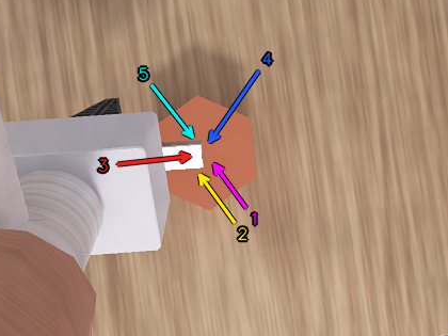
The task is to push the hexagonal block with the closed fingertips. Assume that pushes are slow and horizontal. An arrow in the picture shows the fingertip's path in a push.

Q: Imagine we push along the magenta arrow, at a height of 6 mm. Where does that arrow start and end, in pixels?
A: From (245, 207) to (214, 164)

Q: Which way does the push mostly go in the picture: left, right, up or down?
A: up

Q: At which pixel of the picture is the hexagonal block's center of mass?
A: (205, 153)

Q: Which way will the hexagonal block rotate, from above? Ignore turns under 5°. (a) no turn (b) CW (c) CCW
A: a
